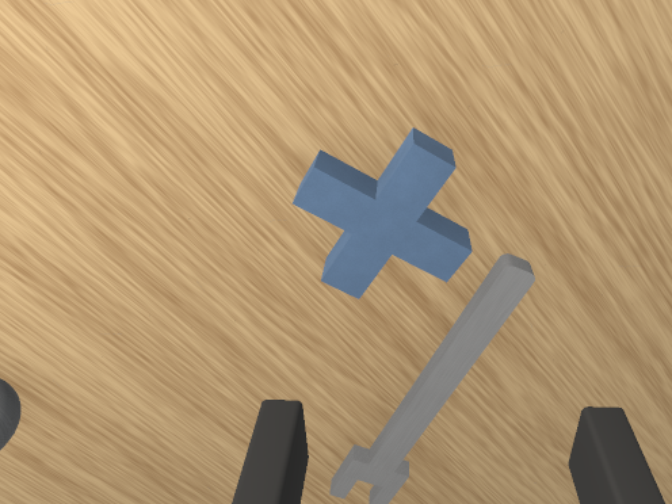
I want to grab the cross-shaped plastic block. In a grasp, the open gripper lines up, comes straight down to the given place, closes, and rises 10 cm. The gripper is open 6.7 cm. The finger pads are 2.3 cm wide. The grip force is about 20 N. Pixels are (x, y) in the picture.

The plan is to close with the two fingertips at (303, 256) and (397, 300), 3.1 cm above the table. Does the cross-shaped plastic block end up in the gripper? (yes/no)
no
